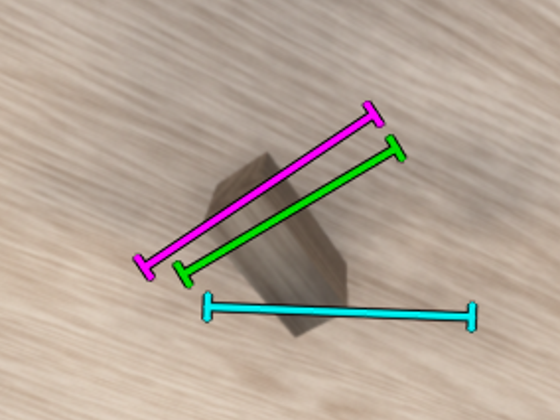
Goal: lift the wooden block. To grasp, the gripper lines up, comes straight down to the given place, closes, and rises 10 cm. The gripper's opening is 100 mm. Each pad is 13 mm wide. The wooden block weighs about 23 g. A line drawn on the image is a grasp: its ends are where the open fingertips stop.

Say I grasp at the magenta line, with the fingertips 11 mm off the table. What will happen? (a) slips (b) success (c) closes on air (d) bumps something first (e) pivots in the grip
b
